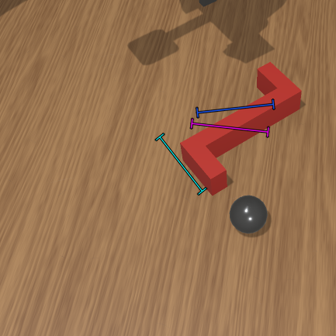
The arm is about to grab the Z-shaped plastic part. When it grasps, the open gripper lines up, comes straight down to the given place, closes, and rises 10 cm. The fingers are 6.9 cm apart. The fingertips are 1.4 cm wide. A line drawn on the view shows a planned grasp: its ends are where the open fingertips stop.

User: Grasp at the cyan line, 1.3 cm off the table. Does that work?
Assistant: No.
